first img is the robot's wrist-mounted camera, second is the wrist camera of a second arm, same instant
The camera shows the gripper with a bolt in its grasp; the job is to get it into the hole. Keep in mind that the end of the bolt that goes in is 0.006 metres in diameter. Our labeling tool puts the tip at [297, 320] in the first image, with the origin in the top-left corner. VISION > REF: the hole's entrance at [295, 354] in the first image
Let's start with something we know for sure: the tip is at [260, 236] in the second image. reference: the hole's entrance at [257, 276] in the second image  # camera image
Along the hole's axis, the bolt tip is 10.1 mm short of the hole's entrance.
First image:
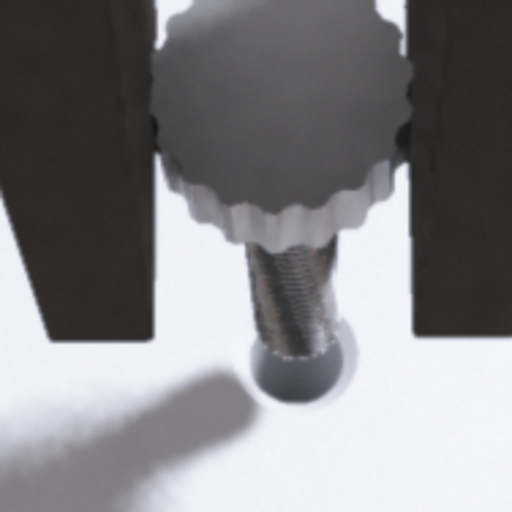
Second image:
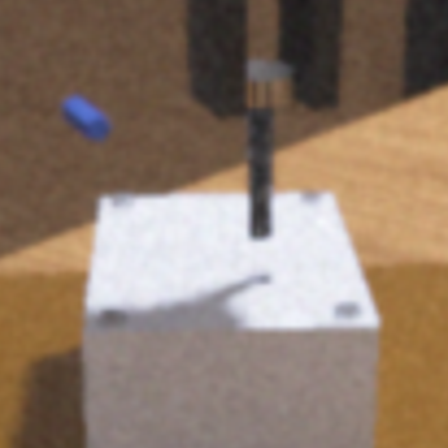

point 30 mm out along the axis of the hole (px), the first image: [297, 172]
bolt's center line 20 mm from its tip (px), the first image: [289, 213]
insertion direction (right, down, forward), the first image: [0.02, 0.26, 0.97]
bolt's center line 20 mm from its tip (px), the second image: [260, 152]
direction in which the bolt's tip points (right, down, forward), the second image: [-0.02, 0.93, 0.35]
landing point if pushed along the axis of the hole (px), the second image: [260, 279]
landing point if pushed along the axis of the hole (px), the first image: [297, 373]

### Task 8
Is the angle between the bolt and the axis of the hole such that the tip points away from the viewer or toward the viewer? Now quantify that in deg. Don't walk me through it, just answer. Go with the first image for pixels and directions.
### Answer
away, 4 deg

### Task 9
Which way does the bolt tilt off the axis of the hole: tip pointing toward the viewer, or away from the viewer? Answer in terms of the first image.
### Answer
away

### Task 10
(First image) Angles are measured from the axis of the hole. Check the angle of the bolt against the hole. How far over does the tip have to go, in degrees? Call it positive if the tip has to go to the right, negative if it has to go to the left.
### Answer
-2°

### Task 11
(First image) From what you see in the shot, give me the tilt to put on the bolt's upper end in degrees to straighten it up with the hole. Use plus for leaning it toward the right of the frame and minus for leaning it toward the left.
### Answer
2°

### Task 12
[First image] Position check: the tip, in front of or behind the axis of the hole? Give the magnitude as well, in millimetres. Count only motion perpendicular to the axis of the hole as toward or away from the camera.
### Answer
in front, 1.5 mm

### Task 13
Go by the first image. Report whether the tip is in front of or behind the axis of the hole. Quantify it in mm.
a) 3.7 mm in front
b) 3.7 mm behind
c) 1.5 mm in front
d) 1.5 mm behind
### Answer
c
